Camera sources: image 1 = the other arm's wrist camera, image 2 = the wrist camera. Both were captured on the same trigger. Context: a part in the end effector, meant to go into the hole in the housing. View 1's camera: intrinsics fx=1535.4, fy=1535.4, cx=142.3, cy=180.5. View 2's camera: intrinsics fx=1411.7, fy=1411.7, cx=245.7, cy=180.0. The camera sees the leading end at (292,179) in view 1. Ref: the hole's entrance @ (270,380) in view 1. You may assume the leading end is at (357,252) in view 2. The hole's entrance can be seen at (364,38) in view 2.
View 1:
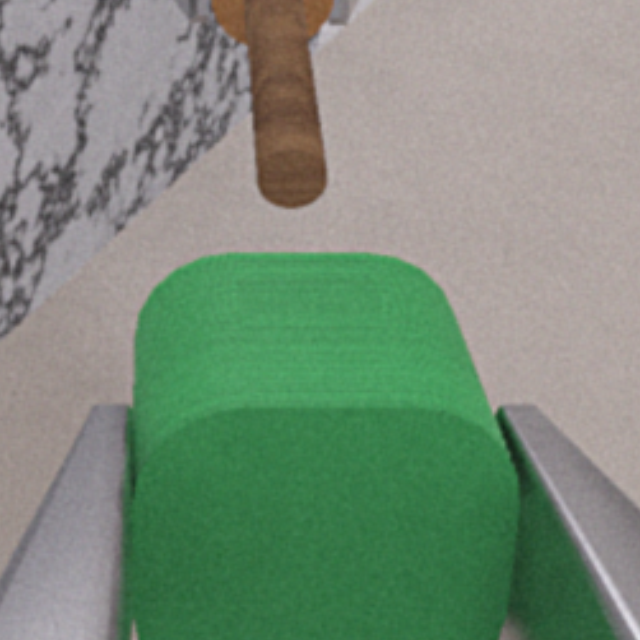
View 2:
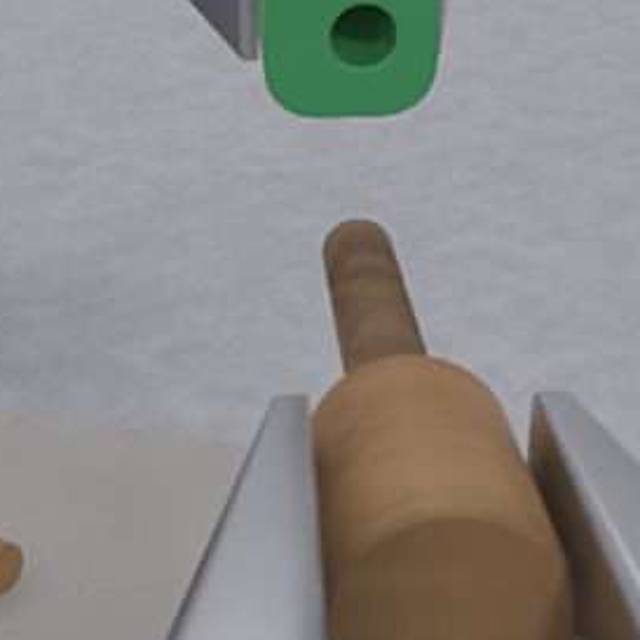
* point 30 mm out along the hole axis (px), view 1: (248,226)
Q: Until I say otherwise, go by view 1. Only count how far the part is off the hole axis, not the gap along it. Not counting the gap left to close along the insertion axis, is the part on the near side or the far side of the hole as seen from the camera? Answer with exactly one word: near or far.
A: far
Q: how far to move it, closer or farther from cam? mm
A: closer, 6.9 mm
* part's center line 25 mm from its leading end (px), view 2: (379,337)
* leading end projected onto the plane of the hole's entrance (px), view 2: (318,73)
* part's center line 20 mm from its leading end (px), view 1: (283,94)
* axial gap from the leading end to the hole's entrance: 54.8 mm
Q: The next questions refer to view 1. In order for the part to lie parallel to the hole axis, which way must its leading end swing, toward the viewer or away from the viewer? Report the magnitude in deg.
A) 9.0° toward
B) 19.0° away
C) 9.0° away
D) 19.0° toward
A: A
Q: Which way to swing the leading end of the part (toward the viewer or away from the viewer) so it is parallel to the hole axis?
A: toward
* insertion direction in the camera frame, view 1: [0.00, 0.40, -0.91]
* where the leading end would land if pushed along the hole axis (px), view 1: (349,437)
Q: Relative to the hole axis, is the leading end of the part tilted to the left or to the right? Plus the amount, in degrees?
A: 3.2° left
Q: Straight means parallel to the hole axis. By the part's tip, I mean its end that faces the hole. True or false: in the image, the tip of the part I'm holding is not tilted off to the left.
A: False
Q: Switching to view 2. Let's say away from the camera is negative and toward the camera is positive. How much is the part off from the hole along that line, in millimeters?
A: -3.7 mm
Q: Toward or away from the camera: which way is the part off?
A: Away from the camera
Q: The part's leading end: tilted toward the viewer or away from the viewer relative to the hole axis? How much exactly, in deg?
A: 9.5° away
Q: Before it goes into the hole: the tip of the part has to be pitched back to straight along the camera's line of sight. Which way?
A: Toward the lens
